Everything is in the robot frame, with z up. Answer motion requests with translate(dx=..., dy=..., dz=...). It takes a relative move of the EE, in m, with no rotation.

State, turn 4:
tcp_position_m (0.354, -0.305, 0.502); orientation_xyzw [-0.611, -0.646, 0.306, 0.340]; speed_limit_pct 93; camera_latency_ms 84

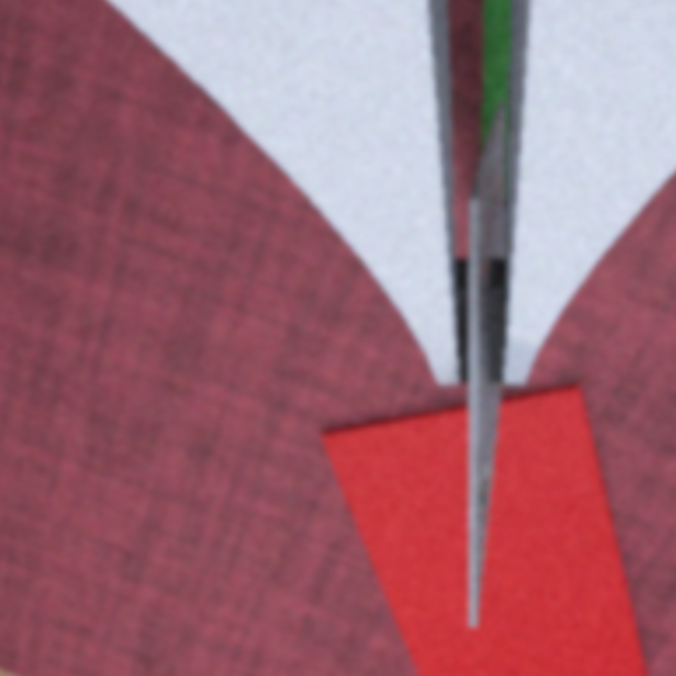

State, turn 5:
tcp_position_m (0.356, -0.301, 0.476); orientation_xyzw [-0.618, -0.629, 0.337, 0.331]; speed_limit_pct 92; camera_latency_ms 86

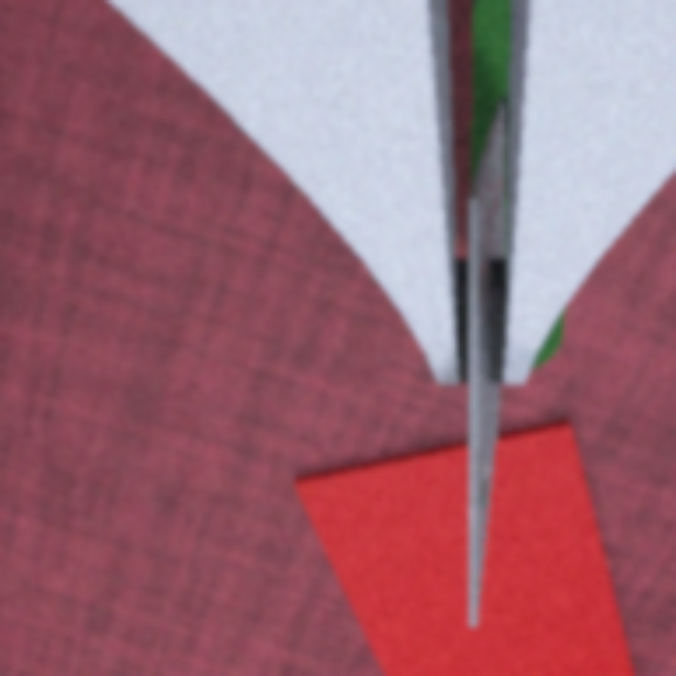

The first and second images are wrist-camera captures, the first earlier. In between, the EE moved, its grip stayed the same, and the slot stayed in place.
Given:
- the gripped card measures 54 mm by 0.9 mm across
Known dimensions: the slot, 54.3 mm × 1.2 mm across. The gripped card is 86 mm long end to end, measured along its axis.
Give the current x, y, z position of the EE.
(0.356, -0.301, 0.476)

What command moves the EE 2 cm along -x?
translate(dx=-0.020, dy=0.000, dz=0.000)

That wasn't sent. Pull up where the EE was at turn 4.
(0.354, -0.305, 0.502)
